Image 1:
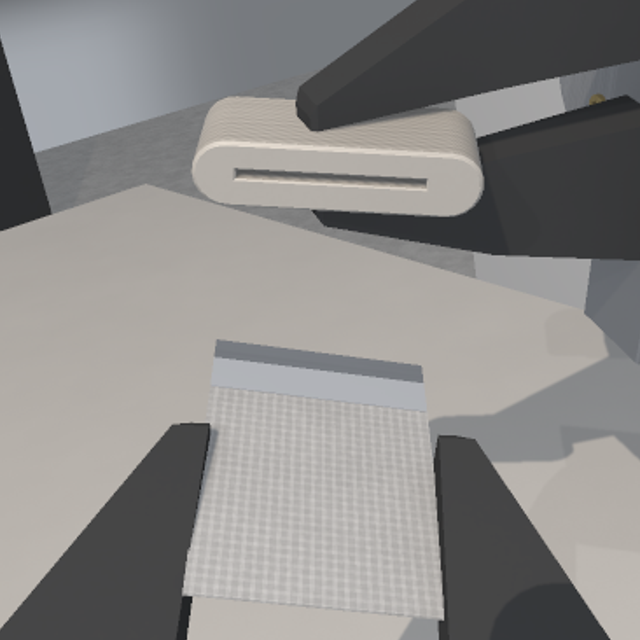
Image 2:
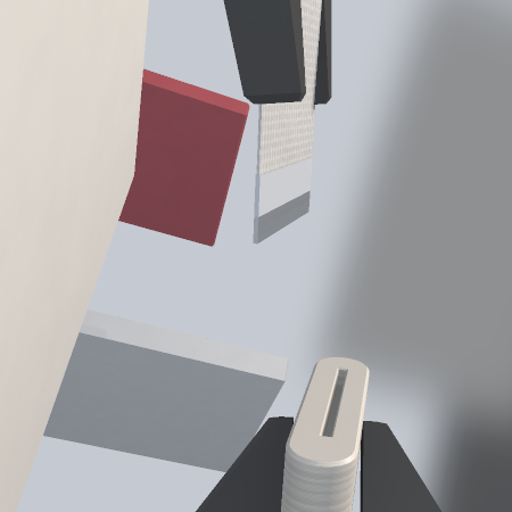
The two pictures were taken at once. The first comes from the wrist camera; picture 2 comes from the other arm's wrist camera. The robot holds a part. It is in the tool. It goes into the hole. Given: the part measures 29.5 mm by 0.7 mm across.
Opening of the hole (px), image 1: (331, 179)
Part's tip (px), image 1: (319, 354)
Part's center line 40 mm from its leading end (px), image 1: (319, 576)
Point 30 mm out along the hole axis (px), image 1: (324, 285)
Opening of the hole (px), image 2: (335, 398)
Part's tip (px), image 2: (284, 225)
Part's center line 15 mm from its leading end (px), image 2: (289, 133)
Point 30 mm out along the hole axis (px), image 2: (351, 235)
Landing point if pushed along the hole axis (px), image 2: (273, 389)
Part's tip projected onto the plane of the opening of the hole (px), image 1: (326, 242)
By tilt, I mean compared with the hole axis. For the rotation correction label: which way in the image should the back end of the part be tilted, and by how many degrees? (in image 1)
Left, 2.1°
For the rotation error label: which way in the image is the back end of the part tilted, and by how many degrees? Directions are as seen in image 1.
Right, 2.1°
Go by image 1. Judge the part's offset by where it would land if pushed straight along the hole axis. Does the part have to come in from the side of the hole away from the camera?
Yes
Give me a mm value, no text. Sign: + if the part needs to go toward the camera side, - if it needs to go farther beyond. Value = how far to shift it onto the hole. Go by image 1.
12
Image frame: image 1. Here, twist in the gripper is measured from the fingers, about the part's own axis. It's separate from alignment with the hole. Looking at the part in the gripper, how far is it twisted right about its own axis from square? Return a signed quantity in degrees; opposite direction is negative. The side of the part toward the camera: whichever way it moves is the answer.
7.1
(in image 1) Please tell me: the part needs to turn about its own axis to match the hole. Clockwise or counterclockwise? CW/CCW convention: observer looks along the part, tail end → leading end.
Counterclockwise
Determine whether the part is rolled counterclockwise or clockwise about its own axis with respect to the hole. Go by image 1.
Clockwise
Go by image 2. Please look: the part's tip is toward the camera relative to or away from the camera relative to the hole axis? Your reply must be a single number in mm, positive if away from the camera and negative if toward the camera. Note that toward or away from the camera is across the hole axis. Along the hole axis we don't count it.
2
